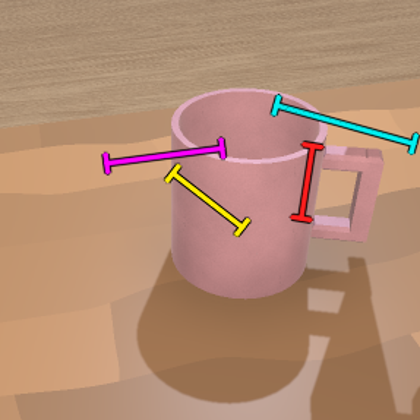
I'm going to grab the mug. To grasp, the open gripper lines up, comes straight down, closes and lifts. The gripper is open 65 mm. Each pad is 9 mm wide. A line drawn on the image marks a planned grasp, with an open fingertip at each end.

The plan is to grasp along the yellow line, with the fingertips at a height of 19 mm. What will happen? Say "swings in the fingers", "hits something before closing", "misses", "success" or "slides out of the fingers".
success
